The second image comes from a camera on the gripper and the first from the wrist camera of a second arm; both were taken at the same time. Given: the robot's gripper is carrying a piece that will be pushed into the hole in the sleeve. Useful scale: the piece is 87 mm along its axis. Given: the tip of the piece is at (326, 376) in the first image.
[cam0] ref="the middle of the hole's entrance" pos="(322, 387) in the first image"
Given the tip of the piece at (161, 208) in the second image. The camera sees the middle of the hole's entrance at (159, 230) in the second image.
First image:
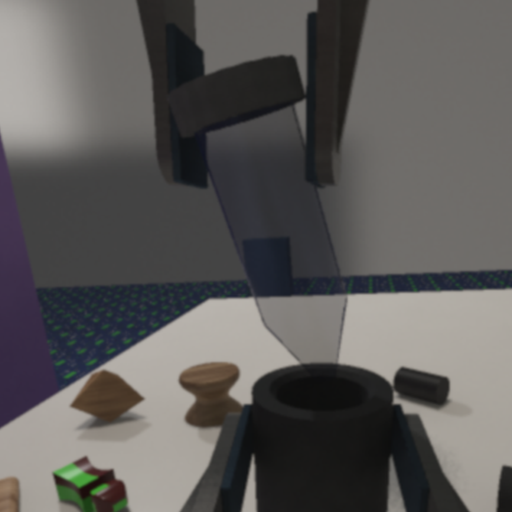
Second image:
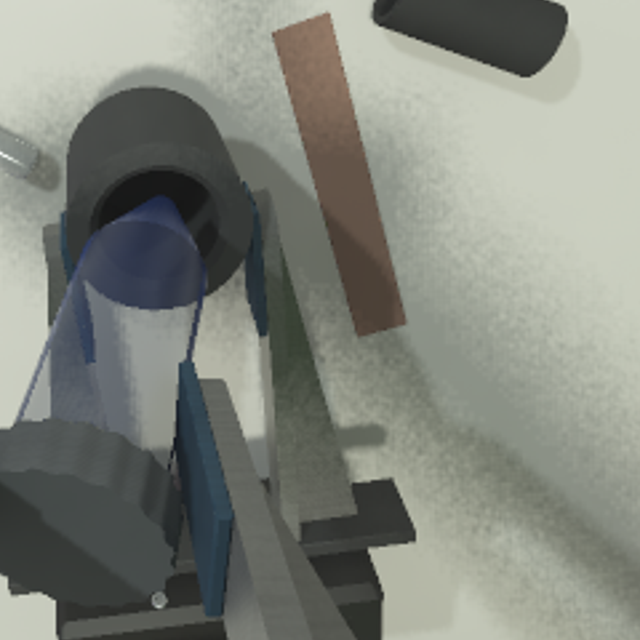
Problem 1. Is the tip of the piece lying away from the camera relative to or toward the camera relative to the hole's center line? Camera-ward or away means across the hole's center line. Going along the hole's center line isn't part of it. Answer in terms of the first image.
away

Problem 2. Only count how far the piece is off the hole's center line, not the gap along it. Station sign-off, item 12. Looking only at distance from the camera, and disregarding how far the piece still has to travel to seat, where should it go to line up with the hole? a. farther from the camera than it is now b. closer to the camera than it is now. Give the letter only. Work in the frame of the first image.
b

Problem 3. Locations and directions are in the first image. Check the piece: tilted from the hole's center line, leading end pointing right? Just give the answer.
yes

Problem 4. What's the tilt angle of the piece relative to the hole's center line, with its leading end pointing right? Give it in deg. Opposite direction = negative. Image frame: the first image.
16

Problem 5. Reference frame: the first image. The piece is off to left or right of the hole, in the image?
Right

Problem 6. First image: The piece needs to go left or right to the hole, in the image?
Left

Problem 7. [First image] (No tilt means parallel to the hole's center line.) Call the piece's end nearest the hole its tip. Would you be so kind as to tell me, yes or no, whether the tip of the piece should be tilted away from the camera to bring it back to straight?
No

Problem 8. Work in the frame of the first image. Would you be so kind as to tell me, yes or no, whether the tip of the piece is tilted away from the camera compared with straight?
Yes
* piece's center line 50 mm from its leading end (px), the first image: (277, 224)
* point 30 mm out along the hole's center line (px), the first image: (322, 291)
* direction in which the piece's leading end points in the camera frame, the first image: [0.28, 0.88, 0.38]
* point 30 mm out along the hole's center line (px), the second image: (173, 297)
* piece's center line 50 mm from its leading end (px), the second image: (116, 363)
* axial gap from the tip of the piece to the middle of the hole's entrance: 1 mm
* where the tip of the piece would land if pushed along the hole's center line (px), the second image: (161, 206)
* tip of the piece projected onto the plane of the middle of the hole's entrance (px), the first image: (326, 379)

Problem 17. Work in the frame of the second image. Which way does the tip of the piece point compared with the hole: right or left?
Right

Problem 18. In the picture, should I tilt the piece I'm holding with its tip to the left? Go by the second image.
Yes
